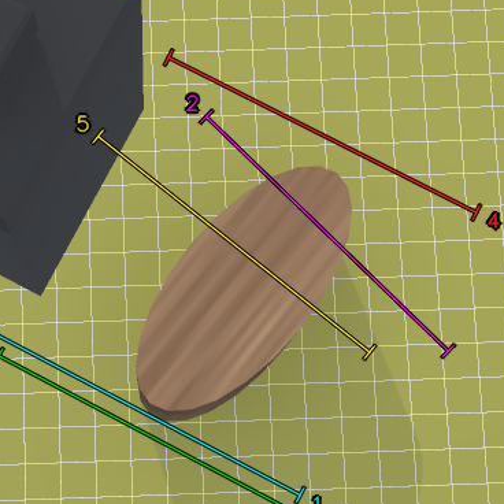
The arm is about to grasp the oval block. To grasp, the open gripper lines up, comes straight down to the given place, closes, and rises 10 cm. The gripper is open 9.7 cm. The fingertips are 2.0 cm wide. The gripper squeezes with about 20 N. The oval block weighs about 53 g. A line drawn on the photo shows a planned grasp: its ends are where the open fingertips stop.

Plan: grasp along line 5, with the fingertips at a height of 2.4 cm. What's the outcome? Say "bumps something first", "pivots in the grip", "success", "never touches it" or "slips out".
success
